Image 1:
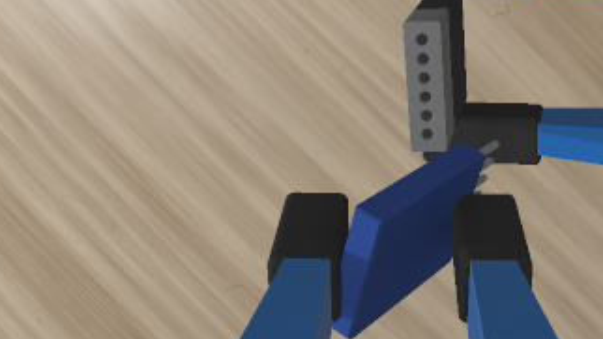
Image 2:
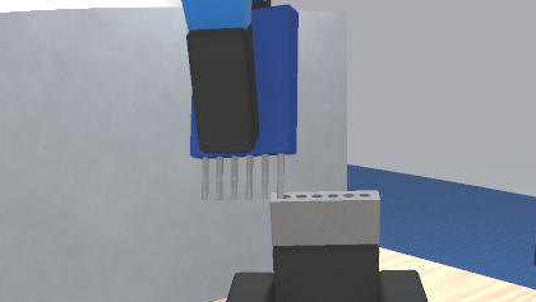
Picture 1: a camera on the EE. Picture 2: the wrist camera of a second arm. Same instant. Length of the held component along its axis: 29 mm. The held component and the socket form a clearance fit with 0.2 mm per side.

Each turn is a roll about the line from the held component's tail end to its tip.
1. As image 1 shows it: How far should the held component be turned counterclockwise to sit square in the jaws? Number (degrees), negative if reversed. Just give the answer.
16.0
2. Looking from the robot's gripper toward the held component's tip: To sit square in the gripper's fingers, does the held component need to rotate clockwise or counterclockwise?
counterclockwise
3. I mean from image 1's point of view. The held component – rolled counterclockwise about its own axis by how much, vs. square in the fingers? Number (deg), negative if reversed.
-16.0
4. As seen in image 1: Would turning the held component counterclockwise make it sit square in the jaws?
yes
